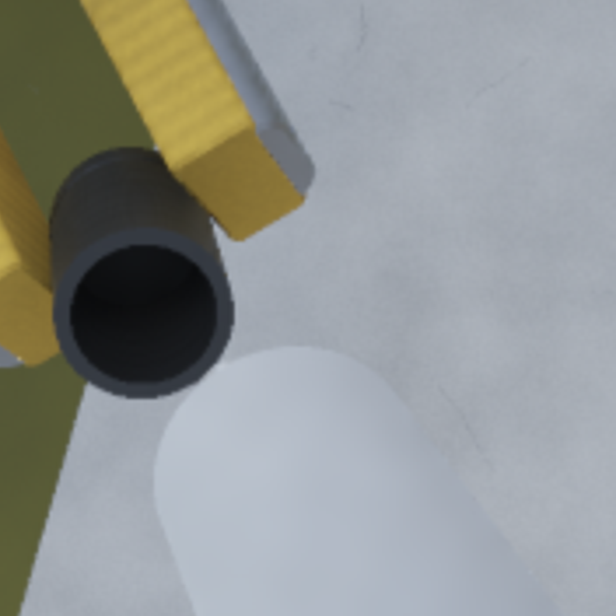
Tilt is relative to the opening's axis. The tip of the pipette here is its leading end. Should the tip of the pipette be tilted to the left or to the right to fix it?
The tip should be tilted to the right.
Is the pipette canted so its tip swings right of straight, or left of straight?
Left
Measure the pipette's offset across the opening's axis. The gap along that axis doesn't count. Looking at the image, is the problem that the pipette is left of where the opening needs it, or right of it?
It's right of it.
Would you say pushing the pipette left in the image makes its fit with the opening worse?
No
